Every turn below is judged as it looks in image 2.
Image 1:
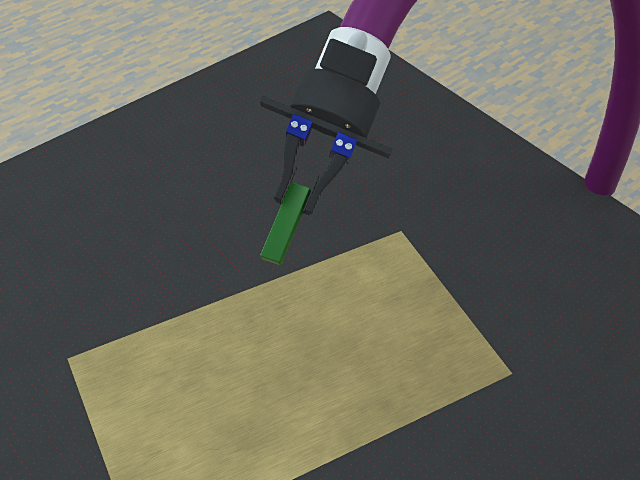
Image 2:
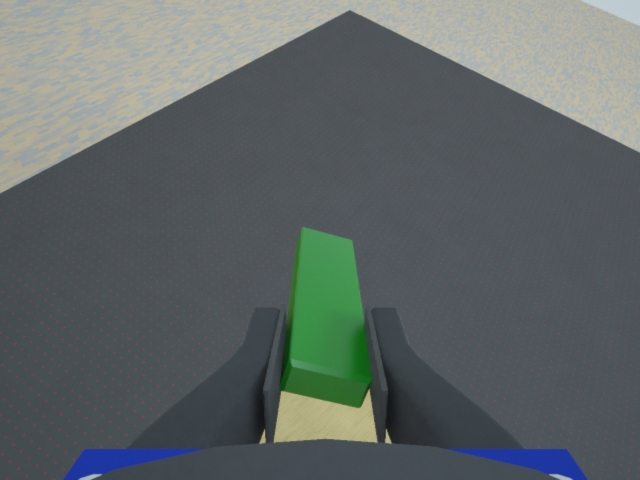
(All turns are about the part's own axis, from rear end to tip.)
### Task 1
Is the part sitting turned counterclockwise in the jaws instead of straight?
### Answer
No
